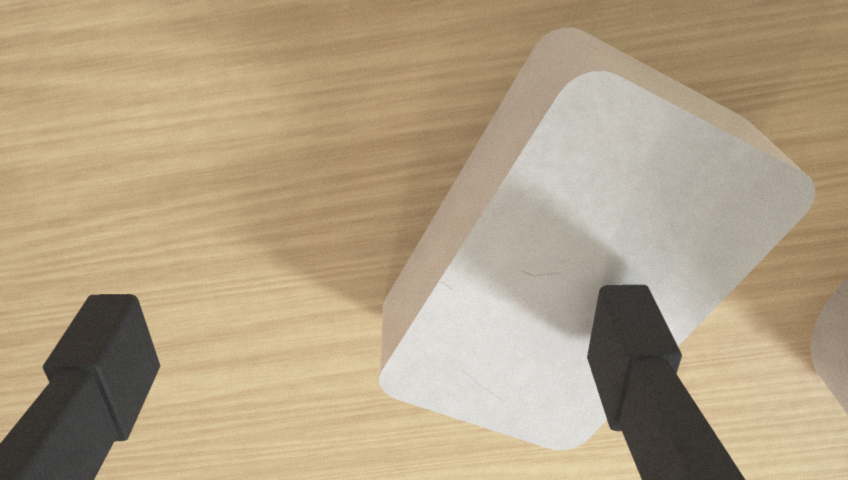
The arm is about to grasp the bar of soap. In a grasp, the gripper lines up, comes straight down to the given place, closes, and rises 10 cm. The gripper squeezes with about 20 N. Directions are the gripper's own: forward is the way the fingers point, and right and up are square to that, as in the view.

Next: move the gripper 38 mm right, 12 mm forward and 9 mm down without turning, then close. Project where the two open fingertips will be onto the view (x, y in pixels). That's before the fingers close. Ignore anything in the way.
[335, 324] and [730, 316]

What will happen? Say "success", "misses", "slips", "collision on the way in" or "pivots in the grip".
success

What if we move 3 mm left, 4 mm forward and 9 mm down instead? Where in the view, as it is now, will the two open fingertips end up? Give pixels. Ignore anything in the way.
[153, 349] and [568, 341]

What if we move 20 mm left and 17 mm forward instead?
[91, 284] and [492, 276]

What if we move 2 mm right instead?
[159, 331] and [601, 323]
